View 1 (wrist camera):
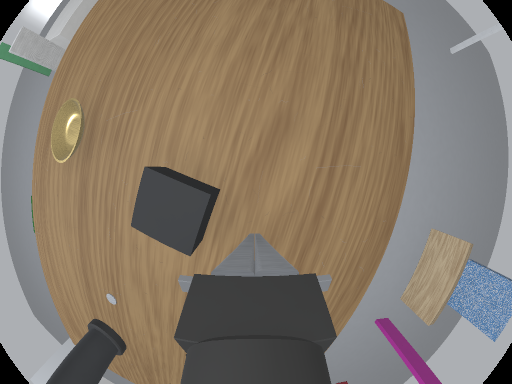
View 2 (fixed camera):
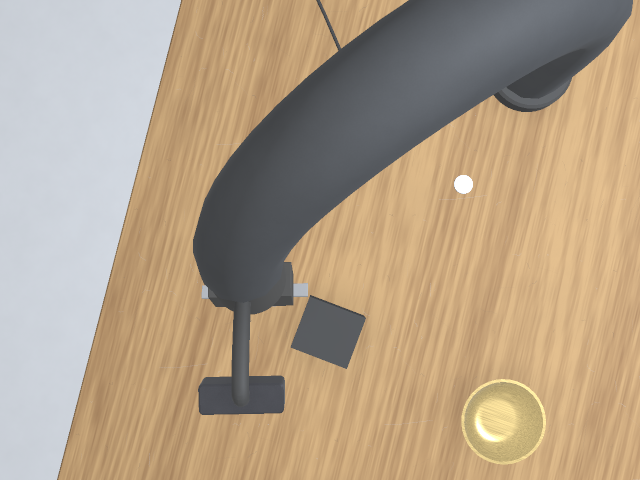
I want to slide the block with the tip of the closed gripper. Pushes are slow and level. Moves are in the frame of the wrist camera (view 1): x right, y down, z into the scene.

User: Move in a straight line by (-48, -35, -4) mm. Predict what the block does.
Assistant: It slides, and turns counterclockwise by about 15° (seen from above).

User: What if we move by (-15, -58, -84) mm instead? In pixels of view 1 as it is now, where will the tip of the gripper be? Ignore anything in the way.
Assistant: (223, 156)
